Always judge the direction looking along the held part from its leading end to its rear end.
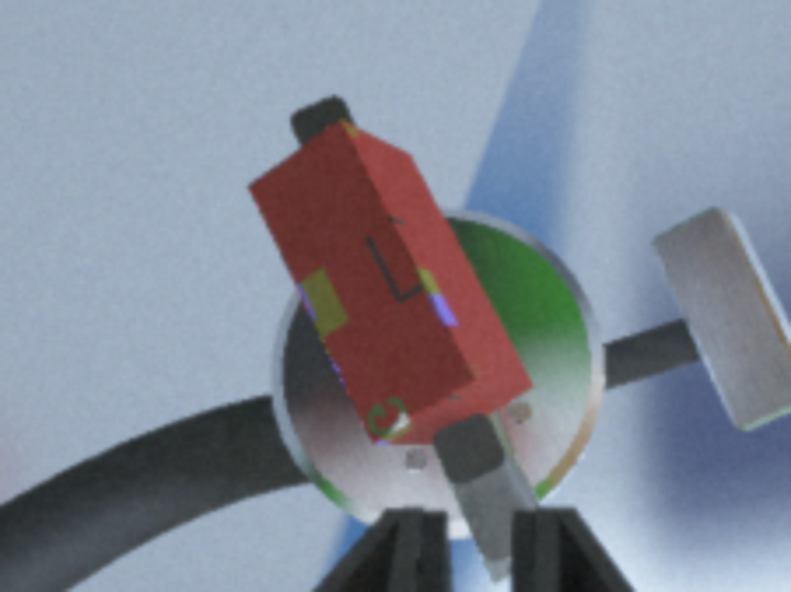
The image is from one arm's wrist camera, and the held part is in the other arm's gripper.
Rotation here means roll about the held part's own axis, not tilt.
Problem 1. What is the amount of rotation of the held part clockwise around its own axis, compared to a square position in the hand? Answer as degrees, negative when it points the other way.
-4
